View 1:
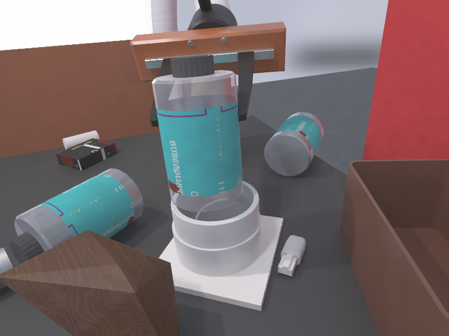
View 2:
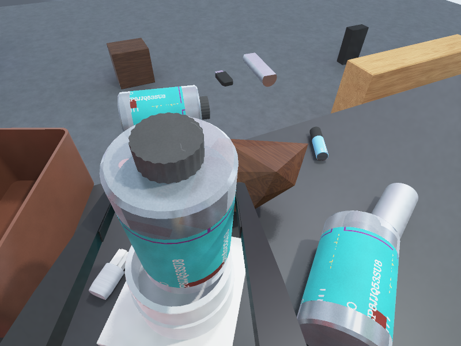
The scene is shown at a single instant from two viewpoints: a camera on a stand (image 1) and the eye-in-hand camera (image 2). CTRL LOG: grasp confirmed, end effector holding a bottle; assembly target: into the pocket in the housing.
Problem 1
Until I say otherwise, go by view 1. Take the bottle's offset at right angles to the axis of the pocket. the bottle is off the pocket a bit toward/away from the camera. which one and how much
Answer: toward, 1.8 mm
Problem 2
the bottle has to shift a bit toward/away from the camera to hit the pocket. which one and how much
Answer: away, 1.8 mm
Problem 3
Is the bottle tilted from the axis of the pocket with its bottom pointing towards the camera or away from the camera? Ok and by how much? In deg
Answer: 5° towards
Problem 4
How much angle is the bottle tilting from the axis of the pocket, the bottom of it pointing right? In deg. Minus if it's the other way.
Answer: 1
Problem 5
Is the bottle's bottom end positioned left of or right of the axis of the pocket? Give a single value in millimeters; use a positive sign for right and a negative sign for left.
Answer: -5.8
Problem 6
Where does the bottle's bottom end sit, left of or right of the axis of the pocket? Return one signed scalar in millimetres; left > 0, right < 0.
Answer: 5.8
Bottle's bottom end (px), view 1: (207, 194)
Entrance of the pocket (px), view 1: (214, 197)
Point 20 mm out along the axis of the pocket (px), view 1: (213, 176)
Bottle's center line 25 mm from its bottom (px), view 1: (204, 166)
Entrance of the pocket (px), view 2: (179, 257)
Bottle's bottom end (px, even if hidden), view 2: (186, 250)
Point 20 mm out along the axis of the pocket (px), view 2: (175, 242)
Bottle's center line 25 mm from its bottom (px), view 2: (183, 233)
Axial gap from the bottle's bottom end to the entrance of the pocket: 4.7 mm
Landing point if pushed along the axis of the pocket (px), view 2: (187, 253)
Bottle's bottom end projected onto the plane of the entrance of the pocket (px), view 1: (207, 199)
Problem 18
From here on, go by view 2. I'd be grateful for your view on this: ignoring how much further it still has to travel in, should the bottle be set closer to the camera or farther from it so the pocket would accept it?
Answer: closer
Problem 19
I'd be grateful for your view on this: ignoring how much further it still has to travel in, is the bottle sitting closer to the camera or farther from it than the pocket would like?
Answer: farther
